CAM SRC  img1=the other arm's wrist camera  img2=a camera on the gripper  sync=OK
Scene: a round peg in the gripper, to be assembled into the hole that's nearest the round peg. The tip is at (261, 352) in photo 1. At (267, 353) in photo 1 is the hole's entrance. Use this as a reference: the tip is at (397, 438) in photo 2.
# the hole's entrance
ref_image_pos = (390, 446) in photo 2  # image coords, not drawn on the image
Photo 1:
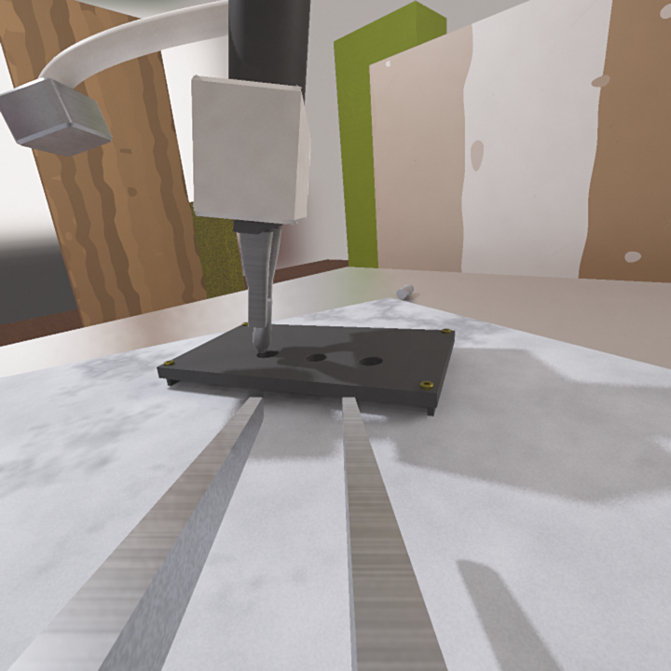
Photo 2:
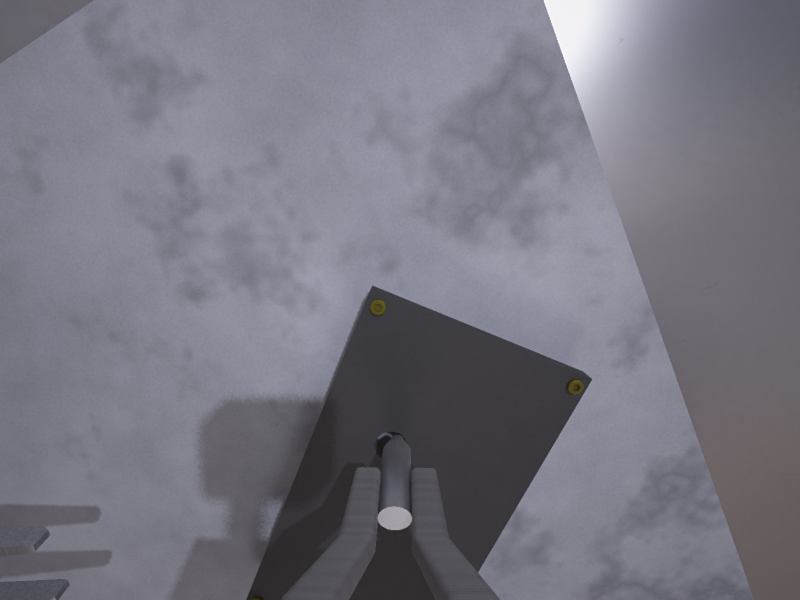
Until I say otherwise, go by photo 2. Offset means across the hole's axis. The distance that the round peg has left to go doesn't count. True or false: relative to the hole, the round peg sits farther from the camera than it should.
False
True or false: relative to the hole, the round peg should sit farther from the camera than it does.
True
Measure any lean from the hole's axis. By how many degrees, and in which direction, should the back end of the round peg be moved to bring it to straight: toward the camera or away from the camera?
9°, toward the camera
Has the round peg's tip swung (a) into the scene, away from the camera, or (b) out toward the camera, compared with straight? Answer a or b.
b
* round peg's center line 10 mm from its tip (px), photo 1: (262, 337)
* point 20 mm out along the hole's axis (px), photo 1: (263, 324)
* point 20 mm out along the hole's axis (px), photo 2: (388, 479)
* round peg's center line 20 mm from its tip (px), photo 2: (396, 478)
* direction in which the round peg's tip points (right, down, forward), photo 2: [0.01, -0.38, 0.92]
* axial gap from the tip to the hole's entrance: 0.5 mm
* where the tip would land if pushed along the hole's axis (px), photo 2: (397, 437)
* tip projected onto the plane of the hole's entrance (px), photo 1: (261, 352)
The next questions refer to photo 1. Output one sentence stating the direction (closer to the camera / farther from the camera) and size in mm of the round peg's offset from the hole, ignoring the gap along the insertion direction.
The round peg is 3.6 mm farther from the camera.
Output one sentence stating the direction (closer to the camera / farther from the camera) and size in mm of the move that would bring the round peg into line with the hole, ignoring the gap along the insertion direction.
Move it 3.6 mm closer to the camera.
